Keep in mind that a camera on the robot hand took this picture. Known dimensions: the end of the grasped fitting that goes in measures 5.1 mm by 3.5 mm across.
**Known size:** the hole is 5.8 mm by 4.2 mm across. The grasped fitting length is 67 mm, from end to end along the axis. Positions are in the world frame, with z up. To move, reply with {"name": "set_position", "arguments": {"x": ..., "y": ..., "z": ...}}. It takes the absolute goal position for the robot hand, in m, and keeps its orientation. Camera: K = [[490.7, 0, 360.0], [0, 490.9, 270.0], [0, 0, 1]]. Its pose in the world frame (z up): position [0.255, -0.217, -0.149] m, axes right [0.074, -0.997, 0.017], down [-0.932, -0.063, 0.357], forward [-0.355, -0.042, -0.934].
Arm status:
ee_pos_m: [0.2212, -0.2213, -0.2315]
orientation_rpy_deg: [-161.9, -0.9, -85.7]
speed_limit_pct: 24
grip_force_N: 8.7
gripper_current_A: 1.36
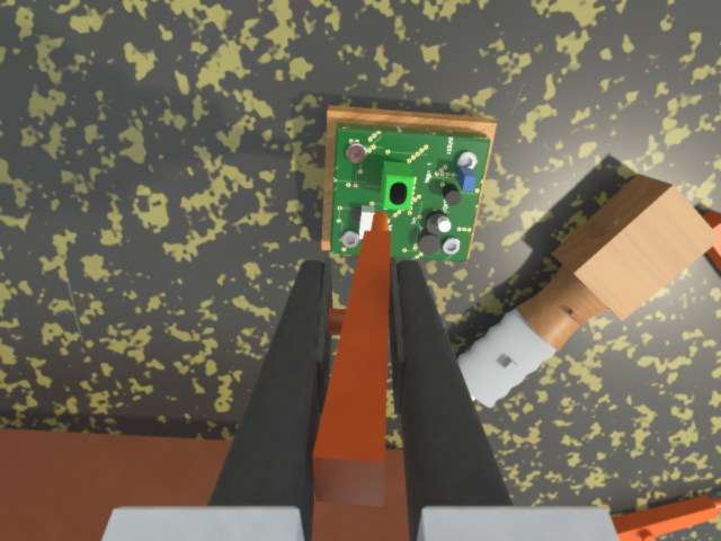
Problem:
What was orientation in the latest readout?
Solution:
[-161.9, -0.9, -85.7]

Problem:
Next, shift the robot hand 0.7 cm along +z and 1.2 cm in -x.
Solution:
{"name": "set_position", "arguments": {"x": 0.2092, "y": -0.2213, "z": -0.2245}}
